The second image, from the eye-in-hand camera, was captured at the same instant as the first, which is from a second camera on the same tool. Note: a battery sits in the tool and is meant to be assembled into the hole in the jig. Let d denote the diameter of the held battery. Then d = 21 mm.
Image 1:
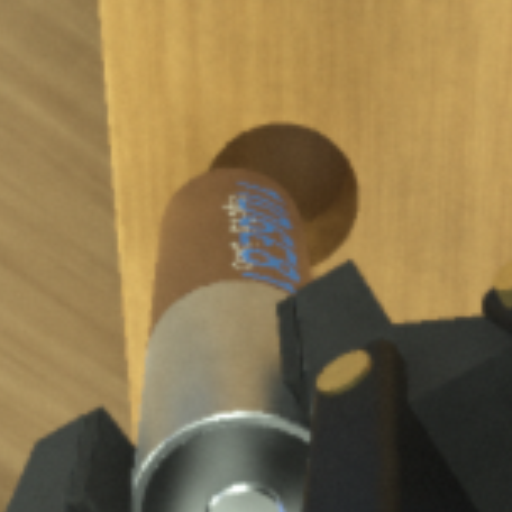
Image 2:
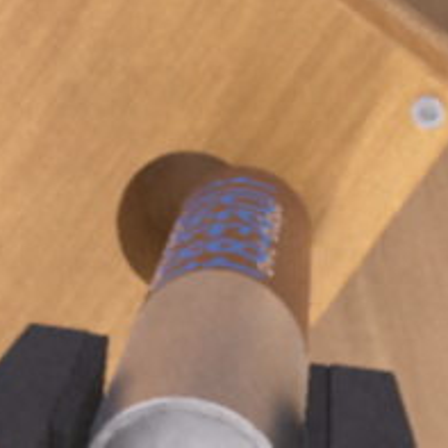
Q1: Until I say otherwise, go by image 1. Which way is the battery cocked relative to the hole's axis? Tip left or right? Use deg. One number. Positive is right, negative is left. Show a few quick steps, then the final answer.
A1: Tip at [231, 236]
50 mm back along its center line: [239, 405]
If it were straight, that would be at [229, 392]
The difference has a component of 9.4 px right
At about 9.31 px/mm, that's 9.4 / 9.31 = 1.0 mm
Its tail end leans asin(1.0 / 50) = 1° that way, so its tip points left
Final answer: -1

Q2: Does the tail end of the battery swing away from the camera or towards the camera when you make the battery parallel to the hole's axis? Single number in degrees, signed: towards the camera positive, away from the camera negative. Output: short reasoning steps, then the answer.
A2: If it were straight, the battery would be seen about 20° from end-on
It's seen about 21° from end-on
Its tail end leans 21 - 20 = 1° away from the camera, so its tip points towards the camera
Final answer: 1

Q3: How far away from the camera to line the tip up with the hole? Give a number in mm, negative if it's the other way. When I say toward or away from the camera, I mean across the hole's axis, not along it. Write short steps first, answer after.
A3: Image 1: tip at [231, 236], hole at [281, 200]
Image 2: tip at [244, 235], hole at [189, 225]
Let g be the gap along the axis, d the offset away from image 1's camera, and s the offset to the right in image 1
s ≈ -7.4 mm
In image 1 it looks 4.3 mm out along the axis: 0.31 g + 0.95 d + 0.07 s = 4.3
In image 2 it looks -1.4 mm out along the axis: 0.38 g - 0.89 d - 0.26 s = -1.4
Solving: g = 1.8 mm, d = 4.5 mm
Final answer: -4.5

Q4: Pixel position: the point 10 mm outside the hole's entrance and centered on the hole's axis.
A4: [283, 222]

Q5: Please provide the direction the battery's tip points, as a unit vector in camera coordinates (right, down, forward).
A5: [-0.07, -0.46, 0.88]

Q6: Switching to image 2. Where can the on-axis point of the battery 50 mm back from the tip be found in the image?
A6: [206, 405]

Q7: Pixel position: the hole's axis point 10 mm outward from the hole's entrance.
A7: [180, 252]

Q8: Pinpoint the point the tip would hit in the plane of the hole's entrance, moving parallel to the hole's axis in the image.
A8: [245, 230]

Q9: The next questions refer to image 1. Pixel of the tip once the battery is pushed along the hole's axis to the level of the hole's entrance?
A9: [231, 232]

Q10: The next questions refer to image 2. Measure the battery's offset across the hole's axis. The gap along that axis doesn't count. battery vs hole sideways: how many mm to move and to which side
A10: 8.5 mm, left

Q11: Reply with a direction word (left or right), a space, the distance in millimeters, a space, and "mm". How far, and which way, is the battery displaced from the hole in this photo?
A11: right 8.5 mm
